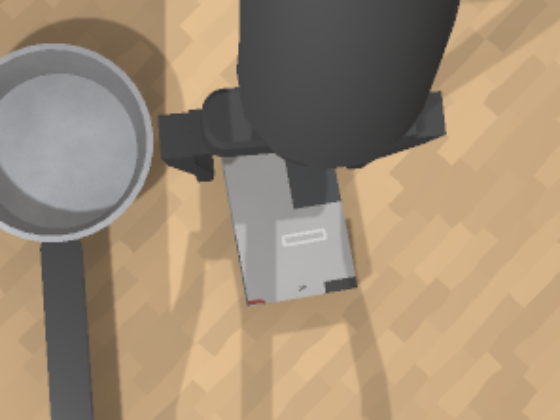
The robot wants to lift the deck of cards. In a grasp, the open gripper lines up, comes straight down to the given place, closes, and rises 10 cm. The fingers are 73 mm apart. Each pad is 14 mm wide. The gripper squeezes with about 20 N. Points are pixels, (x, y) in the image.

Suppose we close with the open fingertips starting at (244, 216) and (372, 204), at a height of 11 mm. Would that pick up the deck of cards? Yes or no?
No
